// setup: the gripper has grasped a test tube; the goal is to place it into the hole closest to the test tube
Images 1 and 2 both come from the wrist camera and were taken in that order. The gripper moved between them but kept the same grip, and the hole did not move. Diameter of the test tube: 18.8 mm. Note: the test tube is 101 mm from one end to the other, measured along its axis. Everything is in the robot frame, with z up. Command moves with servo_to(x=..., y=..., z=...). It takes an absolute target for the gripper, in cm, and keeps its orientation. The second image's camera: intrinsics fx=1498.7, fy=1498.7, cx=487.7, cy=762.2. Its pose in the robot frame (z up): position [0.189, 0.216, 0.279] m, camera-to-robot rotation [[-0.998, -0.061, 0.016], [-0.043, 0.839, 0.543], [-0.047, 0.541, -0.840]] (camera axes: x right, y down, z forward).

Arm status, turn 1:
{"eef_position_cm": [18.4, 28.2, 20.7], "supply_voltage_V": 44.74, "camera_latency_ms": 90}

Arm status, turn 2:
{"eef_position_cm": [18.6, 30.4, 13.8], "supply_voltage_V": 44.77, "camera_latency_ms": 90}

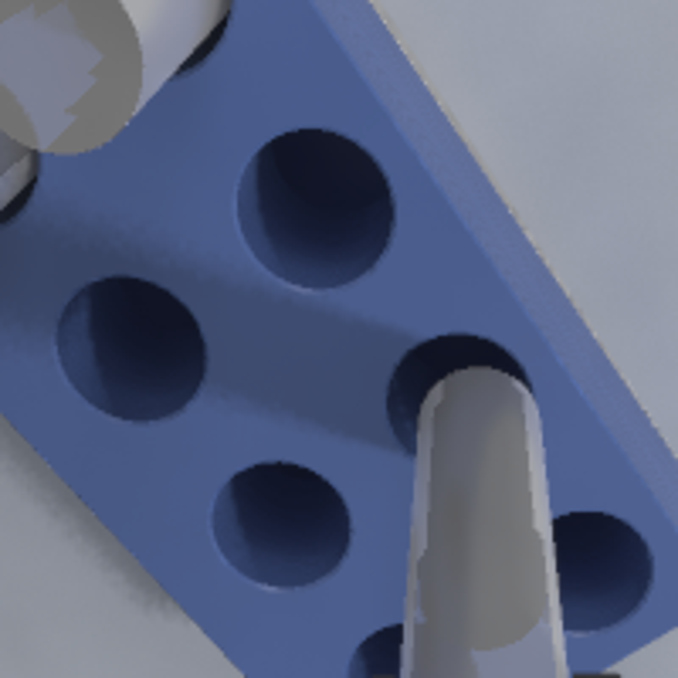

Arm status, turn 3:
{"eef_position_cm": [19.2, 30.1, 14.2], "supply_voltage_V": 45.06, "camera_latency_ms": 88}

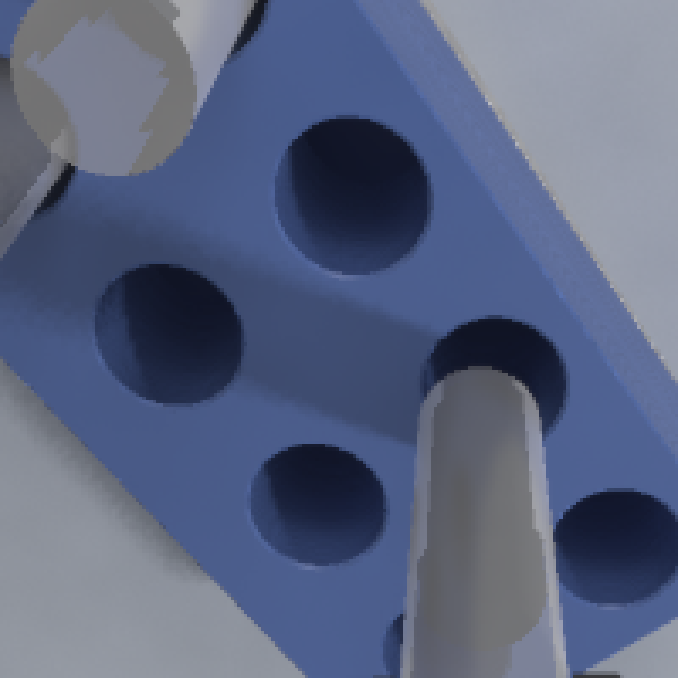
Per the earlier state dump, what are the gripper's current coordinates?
[19.2, 30.1, 14.2]
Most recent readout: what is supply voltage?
45.06 V
